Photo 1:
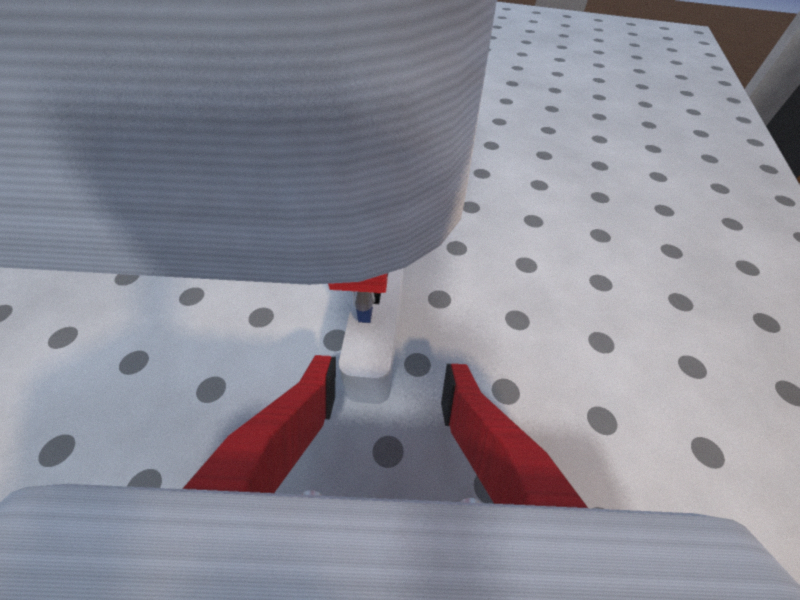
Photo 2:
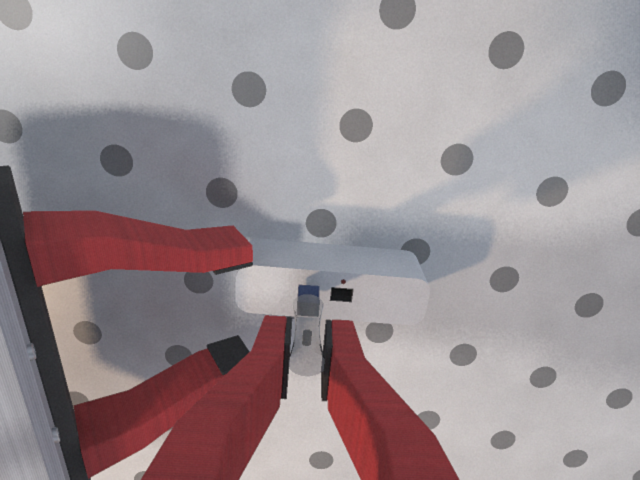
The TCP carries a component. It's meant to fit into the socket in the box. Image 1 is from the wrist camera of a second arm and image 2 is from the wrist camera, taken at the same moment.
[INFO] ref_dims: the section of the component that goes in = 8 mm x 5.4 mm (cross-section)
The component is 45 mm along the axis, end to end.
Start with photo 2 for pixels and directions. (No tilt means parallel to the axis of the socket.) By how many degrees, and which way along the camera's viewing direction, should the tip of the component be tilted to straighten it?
2° toward the camera
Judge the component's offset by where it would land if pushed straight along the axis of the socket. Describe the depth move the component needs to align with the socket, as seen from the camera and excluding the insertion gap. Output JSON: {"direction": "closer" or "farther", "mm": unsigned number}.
{"direction": "farther", "mm": 3.5}
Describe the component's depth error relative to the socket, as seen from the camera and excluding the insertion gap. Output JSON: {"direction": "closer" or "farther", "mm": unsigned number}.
{"direction": "closer", "mm": 3.5}
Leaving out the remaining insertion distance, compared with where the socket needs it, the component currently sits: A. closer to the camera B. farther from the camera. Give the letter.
A
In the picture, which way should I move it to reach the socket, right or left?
right
